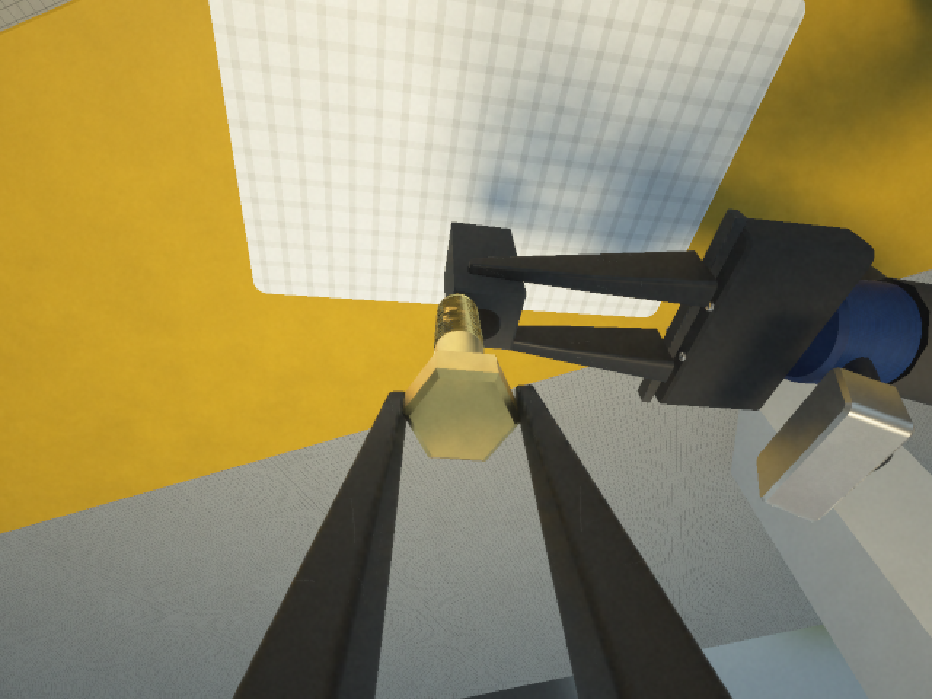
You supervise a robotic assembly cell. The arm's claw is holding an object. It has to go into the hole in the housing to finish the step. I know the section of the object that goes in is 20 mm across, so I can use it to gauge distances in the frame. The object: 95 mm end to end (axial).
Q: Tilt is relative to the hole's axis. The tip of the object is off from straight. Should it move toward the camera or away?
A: toward

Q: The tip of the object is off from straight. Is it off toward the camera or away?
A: away

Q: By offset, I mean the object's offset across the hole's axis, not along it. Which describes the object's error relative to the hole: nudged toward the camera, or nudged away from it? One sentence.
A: It's nudged toward the camera.

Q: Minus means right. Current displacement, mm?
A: 10.9 mm

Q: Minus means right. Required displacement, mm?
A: -10.9 mm
